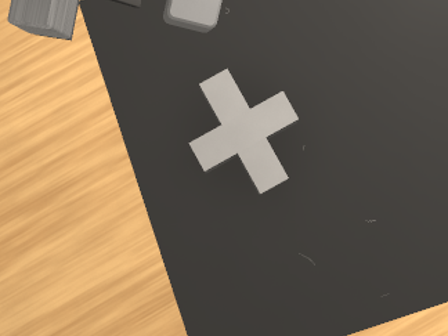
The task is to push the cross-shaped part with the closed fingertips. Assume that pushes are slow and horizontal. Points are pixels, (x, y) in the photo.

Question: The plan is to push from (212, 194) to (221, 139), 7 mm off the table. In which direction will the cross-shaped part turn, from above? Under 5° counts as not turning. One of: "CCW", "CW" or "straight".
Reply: CW
